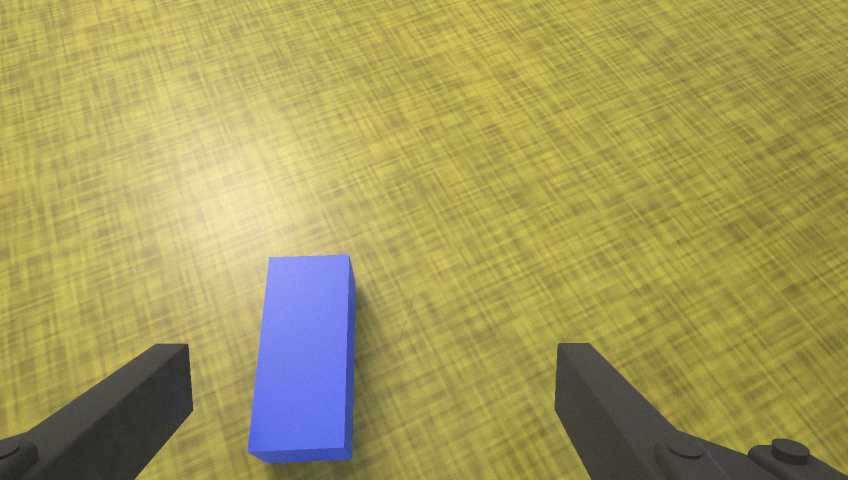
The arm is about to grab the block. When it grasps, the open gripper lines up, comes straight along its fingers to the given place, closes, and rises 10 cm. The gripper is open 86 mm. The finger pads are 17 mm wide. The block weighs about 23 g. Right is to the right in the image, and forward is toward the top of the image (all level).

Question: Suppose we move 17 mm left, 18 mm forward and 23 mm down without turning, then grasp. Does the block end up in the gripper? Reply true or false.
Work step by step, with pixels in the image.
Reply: Open fingertips: (174, 337) and (470, 336)
Their height above the table: 13 mm
Way in: clear.
The fingers overlap it by 16 mm from their tips.
Width at the pads: 23 mm
Once gripped, the pads press on it head-on.
Weight: about 23 g
Center of mass: (309, 355)
The pads can hold that.
Answer: true
